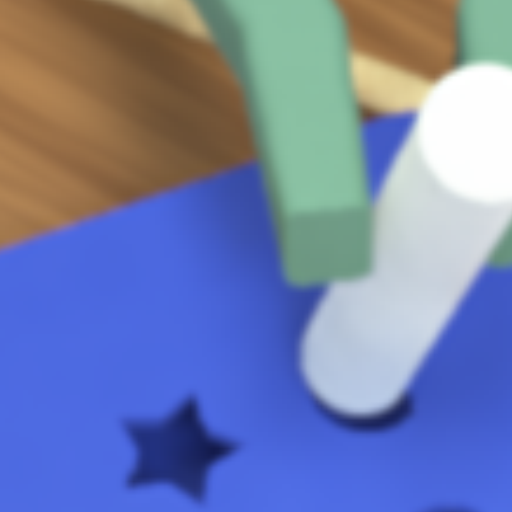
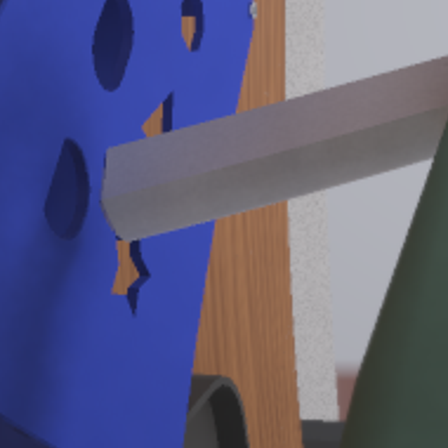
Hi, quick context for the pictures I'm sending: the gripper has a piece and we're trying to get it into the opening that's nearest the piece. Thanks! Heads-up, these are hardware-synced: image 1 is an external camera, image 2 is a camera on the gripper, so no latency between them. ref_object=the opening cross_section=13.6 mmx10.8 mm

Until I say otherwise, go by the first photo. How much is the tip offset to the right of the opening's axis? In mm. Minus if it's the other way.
-1.2
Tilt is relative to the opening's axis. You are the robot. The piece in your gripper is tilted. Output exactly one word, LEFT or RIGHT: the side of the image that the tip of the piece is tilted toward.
LEFT
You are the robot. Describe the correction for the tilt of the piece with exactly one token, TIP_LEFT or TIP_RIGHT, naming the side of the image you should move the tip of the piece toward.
TIP_RIGHT
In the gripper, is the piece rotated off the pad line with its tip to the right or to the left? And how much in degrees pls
6° left
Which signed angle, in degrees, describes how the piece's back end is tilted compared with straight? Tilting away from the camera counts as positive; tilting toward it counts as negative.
-16°
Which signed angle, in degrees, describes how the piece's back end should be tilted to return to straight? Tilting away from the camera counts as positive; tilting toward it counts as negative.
+16°
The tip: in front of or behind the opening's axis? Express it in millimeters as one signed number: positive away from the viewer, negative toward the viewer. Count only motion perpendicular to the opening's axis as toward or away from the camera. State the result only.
-0.7
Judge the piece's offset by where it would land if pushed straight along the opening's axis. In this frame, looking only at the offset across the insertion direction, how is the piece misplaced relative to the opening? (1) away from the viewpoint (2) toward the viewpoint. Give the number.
2
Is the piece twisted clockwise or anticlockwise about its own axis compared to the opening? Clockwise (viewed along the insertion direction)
clockwise
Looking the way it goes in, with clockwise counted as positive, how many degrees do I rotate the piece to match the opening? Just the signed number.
-17
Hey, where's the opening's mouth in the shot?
(367, 380)
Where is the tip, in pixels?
(357, 359)
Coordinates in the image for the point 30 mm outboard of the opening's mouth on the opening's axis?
(372, 244)
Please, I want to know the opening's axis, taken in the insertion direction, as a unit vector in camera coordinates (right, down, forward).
[-0.04, 0.38, 0.92]
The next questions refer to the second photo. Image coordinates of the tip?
(110, 195)
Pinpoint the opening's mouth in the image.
(67, 188)
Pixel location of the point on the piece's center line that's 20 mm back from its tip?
(247, 158)
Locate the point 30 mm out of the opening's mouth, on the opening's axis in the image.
(274, 194)
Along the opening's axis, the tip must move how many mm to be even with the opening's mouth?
6.2 mm
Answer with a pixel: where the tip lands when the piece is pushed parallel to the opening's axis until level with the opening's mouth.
(71, 193)
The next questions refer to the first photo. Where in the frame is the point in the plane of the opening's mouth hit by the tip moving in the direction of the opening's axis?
(356, 385)
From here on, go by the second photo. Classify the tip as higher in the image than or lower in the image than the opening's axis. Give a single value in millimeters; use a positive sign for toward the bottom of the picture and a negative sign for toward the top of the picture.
0.6
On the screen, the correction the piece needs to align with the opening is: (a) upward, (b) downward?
(a) upward
